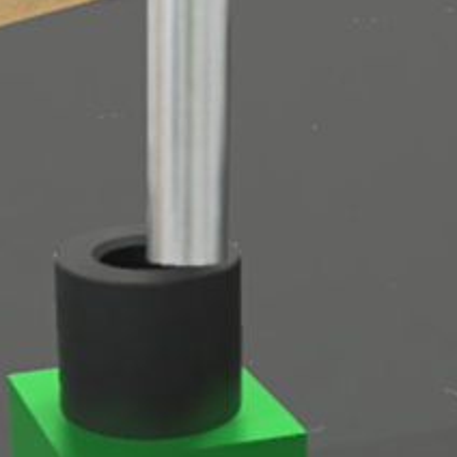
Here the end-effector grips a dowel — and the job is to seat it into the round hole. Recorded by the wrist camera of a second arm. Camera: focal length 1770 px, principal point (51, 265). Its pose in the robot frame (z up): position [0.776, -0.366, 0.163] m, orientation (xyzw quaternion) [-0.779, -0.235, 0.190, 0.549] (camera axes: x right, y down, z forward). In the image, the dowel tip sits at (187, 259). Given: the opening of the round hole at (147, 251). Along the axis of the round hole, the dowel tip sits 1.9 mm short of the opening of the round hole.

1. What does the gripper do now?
Tilt the dowel's top 11.0 deg towards the camera, pivoting on its bottom. Move the dowel 6 mm left and 9 mm away from the camera. Then guide it straight in.
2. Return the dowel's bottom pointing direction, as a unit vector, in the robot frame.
[0.08, -0.17, -0.98]
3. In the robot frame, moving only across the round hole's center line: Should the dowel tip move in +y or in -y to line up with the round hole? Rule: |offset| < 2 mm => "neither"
+y
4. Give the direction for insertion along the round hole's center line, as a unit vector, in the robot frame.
[0.00, 0.00, -1.00]
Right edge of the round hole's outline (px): (195, 251)
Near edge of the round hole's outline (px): (147, 267)
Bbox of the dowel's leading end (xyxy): [147, 253, 228, 264]
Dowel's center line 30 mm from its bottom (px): (189, 52)
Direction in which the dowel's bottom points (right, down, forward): [0.00, 0.99, 0.14]
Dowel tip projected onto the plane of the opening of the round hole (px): (187, 271)
